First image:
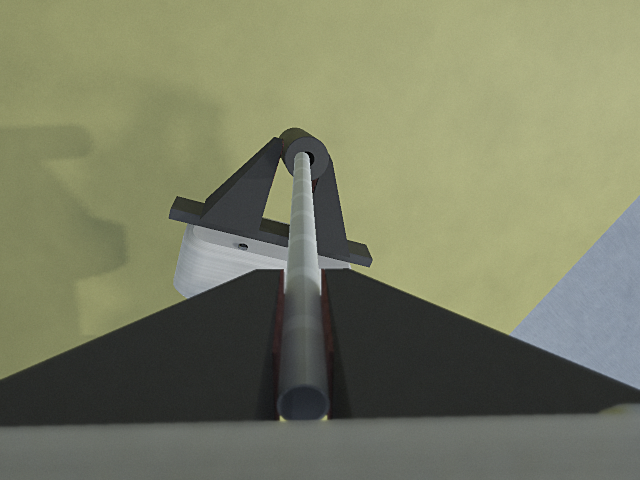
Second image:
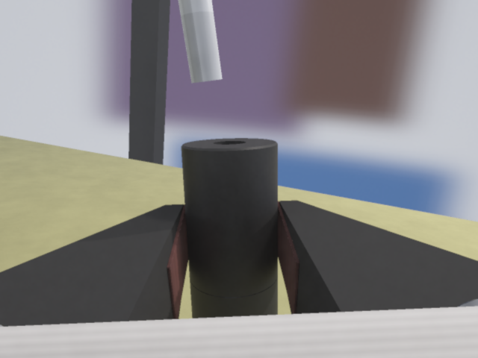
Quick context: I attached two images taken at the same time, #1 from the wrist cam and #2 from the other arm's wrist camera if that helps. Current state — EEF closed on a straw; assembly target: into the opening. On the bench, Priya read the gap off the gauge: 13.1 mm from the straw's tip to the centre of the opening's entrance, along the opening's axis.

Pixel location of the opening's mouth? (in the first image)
[307, 159]

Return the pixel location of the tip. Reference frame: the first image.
[302, 159]

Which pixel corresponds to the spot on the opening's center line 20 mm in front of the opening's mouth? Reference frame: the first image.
[313, 166]

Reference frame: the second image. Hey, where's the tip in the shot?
[206, 81]

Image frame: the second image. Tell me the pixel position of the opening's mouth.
[229, 142]

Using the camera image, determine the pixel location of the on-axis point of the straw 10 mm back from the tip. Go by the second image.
[199, 29]

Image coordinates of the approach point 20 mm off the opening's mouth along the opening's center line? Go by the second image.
[226, 45]

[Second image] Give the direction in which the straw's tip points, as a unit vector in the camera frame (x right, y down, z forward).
[0.12, 0.94, 0.31]

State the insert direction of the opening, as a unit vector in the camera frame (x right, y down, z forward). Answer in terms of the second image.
[0.03, 0.98, 0.22]

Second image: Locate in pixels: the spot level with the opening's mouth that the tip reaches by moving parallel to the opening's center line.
[209, 142]

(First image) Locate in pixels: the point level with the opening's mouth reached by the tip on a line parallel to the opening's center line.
[298, 155]

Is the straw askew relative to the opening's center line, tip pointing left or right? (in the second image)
right

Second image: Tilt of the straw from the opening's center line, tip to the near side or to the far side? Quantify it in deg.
5° to the far side

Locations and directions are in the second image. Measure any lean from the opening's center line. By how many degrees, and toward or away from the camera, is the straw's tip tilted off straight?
5 degrees, away from the camera.

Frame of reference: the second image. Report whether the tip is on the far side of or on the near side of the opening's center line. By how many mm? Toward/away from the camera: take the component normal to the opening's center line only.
1 mm to the far side

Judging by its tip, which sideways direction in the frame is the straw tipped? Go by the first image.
Right

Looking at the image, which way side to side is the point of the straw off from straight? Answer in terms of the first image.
Right
